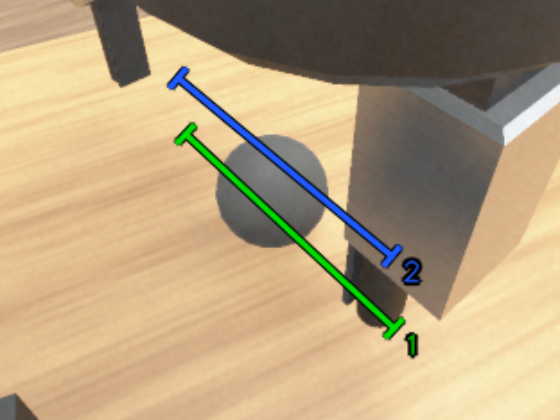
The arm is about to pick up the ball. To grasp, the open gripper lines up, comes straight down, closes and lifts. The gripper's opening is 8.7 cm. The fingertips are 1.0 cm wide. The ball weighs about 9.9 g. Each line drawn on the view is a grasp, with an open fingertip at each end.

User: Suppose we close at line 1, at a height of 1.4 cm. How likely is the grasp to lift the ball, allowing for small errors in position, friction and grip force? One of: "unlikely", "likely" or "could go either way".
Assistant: likely
